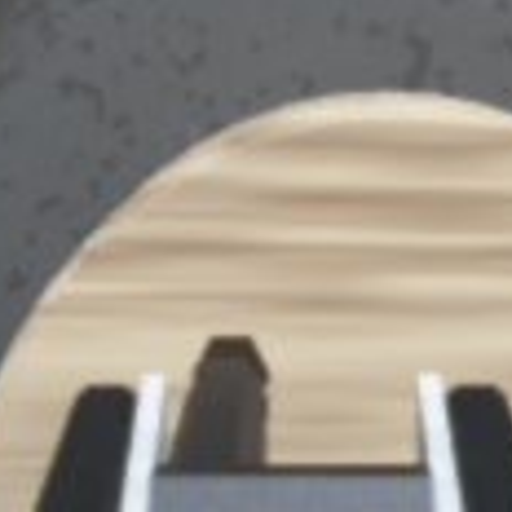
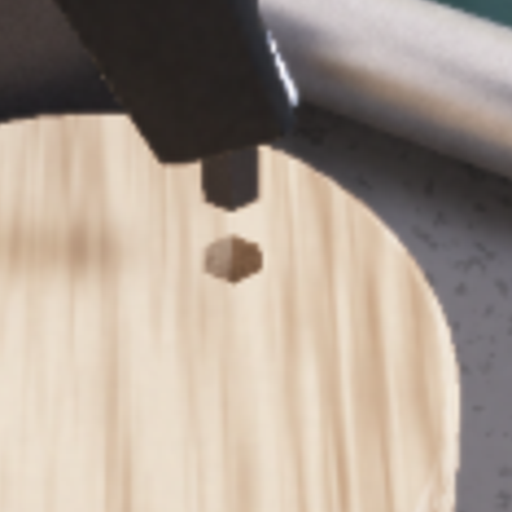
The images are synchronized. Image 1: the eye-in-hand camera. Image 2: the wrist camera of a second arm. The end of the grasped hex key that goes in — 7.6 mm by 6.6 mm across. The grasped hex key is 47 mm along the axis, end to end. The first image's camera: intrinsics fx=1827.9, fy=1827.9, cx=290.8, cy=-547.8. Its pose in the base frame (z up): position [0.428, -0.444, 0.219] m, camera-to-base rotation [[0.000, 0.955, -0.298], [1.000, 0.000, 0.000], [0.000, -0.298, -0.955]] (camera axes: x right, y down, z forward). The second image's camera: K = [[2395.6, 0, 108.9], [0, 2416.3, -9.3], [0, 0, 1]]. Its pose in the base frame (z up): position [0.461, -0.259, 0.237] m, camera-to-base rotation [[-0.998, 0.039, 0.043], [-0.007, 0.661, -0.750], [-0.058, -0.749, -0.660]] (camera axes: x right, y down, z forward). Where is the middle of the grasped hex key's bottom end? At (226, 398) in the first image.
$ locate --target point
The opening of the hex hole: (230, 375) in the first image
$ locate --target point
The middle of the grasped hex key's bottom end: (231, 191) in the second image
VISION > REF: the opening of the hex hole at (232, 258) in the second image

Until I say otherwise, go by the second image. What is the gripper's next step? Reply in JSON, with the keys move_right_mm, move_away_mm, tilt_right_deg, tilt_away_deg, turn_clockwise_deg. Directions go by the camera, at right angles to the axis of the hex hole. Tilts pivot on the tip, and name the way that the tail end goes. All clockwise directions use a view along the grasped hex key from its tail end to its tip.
{"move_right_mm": -0.1, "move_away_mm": 0.0, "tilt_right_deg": 0, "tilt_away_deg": 0, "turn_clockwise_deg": 0}
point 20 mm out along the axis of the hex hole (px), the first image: (223, 419)
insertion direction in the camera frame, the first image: [0.00, 0.30, 0.95]
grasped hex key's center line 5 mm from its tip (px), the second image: (230, 160)
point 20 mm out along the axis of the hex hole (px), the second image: (228, 137)
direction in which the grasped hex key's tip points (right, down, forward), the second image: [0.06, 0.75, 0.66]
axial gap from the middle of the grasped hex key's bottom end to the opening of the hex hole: 11.3 mm
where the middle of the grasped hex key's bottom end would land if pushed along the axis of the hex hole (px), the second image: (233, 258)
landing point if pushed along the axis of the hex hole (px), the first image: (230, 374)
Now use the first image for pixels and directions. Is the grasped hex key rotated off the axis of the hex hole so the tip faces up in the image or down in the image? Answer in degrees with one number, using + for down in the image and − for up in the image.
0.0
